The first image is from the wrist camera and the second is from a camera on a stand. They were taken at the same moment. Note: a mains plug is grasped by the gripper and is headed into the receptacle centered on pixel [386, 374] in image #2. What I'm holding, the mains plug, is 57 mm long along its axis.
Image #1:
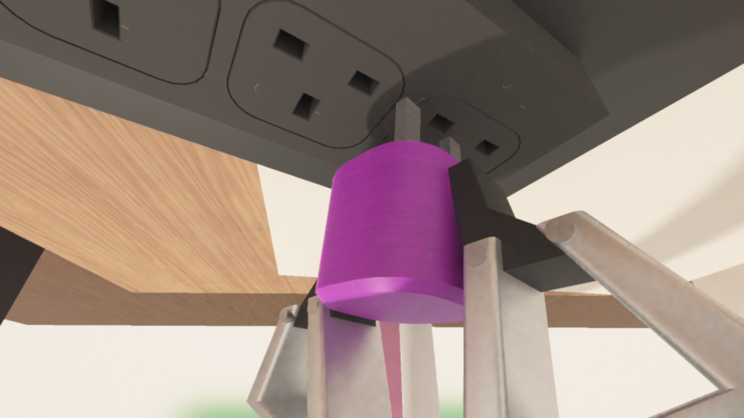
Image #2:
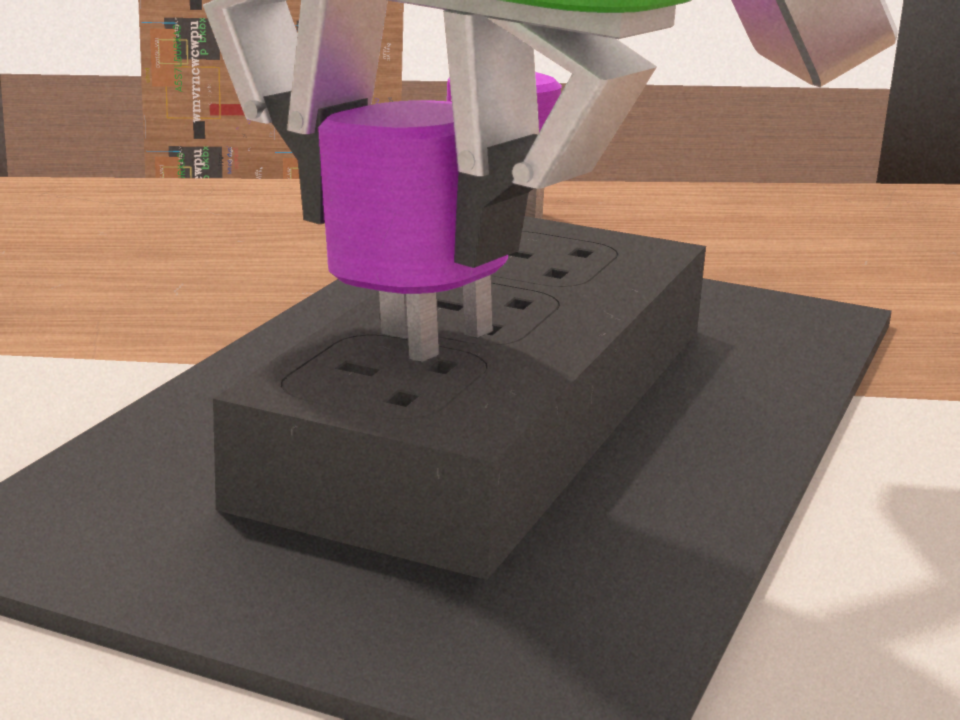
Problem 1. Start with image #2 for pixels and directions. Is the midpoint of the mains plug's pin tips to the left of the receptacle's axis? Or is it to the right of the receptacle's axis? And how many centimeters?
Right, 0.8 cm
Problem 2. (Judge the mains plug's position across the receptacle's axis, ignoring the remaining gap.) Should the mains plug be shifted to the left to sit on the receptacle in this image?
Yes
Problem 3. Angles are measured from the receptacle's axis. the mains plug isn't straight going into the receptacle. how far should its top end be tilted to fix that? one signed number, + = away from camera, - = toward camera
-4°
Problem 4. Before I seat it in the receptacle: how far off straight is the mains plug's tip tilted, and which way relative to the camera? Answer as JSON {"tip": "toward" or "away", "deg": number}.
{"tip": "toward", "deg": 4}
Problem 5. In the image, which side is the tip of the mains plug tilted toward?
Right
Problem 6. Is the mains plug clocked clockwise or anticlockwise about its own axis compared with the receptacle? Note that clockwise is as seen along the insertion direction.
Clockwise
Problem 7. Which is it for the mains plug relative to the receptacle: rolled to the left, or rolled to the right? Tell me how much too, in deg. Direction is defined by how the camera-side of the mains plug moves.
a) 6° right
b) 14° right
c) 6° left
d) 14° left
d
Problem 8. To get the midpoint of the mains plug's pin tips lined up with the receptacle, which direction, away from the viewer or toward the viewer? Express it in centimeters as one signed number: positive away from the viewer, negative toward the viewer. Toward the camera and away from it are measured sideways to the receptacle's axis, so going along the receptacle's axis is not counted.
-1.6
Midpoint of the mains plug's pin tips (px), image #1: (407, 137)
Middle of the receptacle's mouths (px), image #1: (445, 152)
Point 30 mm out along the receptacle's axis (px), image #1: (456, 223)
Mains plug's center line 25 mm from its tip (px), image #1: (404, 202)
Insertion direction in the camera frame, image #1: [0.00, -0.85, 0.52]
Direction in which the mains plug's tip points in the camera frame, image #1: [0.08, -0.88, 0.46]
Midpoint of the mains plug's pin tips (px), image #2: (421, 340)
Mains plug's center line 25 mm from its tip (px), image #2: (417, 243)
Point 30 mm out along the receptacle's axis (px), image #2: (389, 255)
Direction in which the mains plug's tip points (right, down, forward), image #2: [0.03, 0.95, 0.32]
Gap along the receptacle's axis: 0.3 cm
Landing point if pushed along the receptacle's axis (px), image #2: (421, 349)
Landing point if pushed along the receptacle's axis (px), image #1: (406, 131)
